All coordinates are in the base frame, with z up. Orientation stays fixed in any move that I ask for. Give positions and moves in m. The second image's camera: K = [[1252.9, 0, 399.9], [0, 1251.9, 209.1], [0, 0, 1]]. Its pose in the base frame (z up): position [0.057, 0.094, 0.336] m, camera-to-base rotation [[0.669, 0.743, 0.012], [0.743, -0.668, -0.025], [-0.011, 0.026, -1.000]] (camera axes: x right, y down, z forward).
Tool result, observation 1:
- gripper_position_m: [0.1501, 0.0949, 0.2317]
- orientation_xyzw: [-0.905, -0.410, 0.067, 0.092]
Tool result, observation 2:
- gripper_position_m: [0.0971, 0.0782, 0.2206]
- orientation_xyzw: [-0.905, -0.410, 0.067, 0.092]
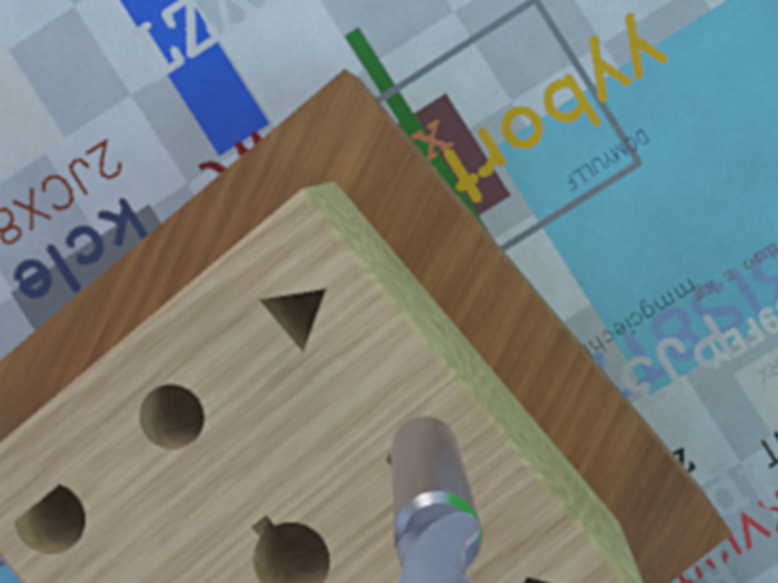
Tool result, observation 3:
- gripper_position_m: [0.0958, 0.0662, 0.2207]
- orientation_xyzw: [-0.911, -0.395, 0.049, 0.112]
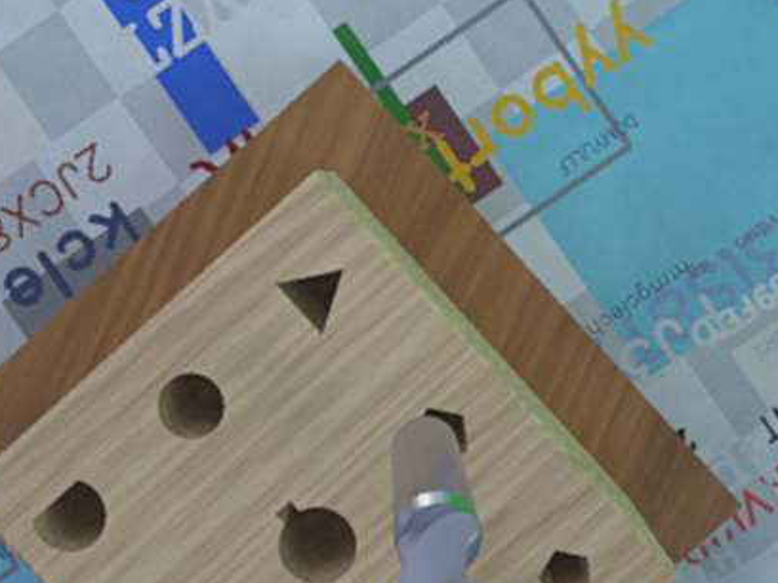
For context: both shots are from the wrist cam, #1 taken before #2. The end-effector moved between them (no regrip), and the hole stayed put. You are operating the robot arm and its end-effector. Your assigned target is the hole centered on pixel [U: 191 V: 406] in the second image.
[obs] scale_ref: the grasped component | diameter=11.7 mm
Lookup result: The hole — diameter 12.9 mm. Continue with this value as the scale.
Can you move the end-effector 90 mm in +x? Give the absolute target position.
[0.1858, 0.0662, 0.2207]

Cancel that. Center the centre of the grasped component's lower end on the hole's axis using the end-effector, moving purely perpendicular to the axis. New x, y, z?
[0.0635, 0.0354, 0.2207]
